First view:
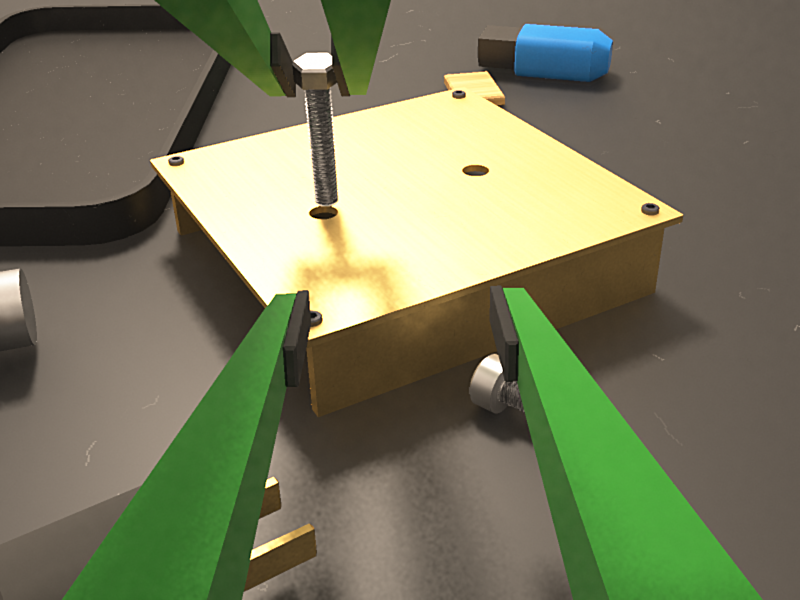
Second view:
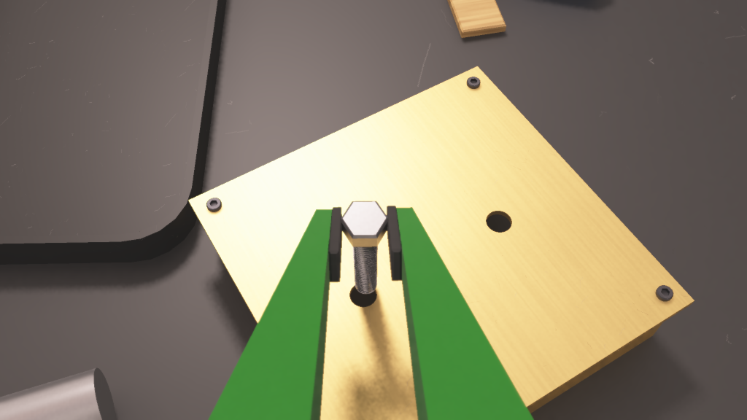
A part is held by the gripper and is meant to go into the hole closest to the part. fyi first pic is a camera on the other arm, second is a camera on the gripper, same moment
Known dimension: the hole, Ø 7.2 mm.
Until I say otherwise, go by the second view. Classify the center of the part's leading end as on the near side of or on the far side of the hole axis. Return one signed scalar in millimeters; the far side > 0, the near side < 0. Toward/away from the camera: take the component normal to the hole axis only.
+2.0
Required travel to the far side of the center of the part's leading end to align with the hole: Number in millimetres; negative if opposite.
-2.0
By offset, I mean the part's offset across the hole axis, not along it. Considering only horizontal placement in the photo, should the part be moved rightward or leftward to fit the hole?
It should be moved leftward.
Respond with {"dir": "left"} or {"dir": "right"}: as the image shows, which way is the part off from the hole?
{"dir": "right"}
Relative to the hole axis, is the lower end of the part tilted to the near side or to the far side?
Far side
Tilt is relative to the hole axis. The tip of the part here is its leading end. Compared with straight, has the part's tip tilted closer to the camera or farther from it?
Farther from the camera.
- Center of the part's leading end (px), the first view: (326, 200)
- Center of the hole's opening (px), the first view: (323, 212)
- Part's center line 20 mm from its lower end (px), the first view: (320, 126)
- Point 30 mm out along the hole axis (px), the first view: (314, 94)
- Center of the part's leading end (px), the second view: (366, 284)
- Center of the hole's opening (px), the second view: (363, 294)
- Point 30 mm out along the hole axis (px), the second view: (361, 235)
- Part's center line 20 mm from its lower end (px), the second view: (365, 250)
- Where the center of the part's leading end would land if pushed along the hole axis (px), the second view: (366, 287)
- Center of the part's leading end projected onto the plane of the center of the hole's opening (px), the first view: (327, 208)
